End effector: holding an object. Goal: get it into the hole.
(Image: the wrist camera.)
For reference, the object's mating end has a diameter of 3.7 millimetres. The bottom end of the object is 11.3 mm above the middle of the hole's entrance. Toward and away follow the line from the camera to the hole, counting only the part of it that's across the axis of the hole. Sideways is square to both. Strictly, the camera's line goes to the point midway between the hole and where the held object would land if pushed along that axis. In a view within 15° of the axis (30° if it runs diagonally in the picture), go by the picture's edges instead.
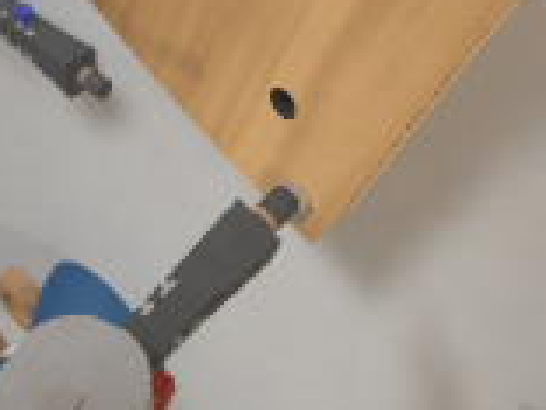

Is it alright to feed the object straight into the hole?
No. Swing the object's tail end 4° up in the image and 7° toward the camera, pivoting on its leading end. Move the object 0.0089 m up in the image and 0.0053 m away from the camera. Then guide it straight in.
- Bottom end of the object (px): (288, 197)
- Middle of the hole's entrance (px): (282, 103)
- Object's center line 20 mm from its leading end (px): (169, 316)
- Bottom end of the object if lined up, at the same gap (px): (221, 150)
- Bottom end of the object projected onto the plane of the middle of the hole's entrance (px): (347, 146)
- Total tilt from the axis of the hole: 8°
